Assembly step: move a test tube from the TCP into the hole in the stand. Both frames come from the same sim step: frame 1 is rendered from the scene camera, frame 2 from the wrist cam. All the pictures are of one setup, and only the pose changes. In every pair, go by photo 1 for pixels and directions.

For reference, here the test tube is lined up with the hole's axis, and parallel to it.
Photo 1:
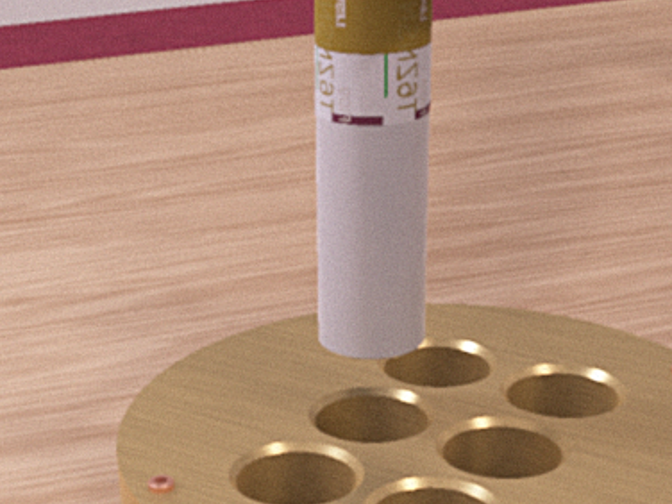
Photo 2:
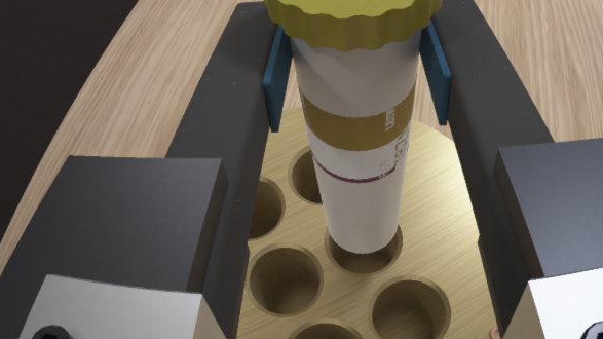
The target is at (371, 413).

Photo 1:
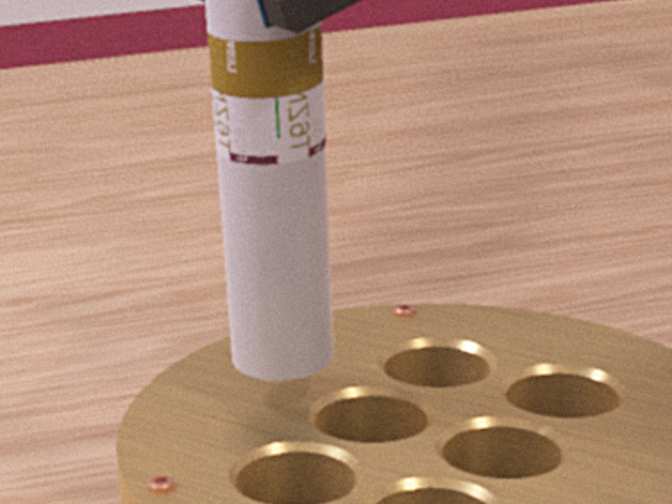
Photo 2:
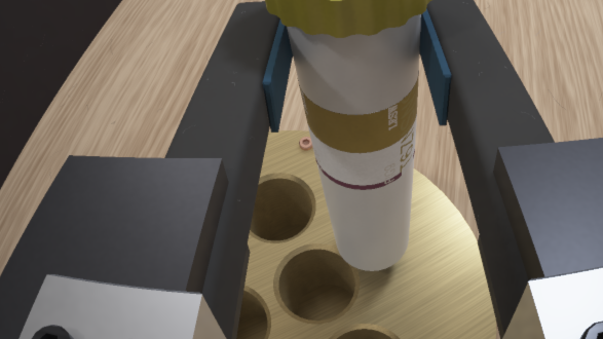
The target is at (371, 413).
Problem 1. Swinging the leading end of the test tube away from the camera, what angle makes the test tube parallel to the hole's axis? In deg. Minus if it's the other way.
-3
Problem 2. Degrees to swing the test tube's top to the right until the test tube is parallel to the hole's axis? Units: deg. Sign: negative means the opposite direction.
1
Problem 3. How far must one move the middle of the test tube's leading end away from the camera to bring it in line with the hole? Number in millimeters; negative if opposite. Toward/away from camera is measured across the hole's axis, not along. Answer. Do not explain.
-11.6
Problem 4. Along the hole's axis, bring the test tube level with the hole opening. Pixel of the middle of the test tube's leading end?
(283, 396)
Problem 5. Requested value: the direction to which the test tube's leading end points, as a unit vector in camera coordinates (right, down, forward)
[0.07, 0.86, 0.51]

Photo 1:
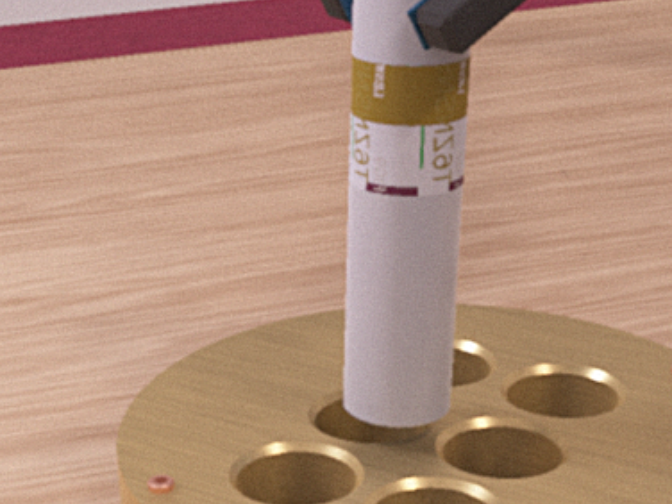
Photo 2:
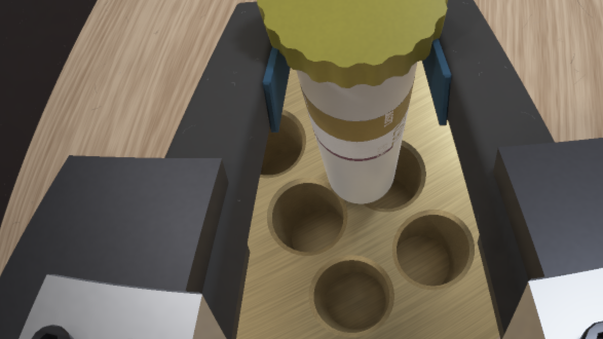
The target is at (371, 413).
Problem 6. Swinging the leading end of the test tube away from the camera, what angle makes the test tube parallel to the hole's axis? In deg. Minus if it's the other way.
2
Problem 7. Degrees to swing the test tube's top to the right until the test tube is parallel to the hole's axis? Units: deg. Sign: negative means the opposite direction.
-1
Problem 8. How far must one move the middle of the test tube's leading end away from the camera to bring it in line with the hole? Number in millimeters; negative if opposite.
8.5
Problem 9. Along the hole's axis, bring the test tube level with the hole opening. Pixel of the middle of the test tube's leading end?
(396, 428)
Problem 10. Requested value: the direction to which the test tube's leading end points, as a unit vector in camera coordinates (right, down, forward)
[0.02, 0.90, 0.44]

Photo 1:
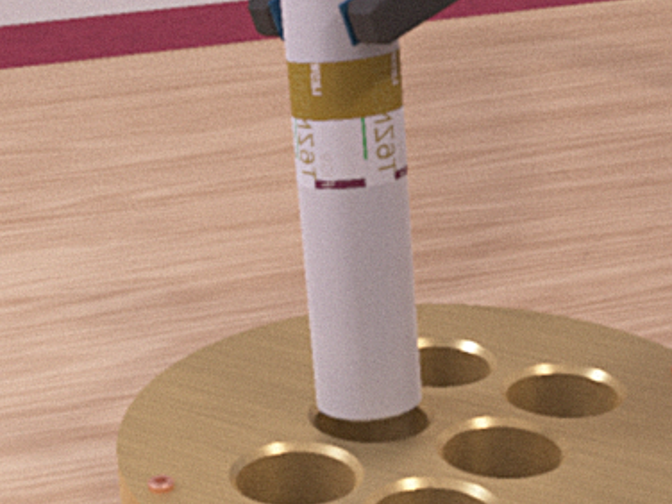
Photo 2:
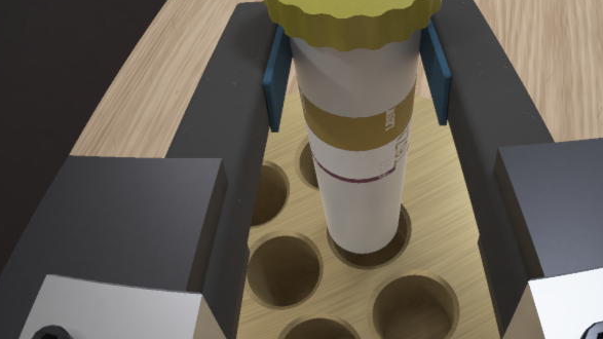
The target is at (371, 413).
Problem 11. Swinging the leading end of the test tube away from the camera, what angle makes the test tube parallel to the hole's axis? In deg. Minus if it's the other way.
6
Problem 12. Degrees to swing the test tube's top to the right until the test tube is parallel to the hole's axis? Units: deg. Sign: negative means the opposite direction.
4
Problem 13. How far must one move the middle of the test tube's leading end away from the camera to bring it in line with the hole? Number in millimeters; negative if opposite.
2.6
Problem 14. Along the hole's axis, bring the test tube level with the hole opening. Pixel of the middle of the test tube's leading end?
(369, 418)
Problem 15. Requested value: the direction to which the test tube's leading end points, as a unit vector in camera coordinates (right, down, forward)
[0.11, 0.92, 0.37]
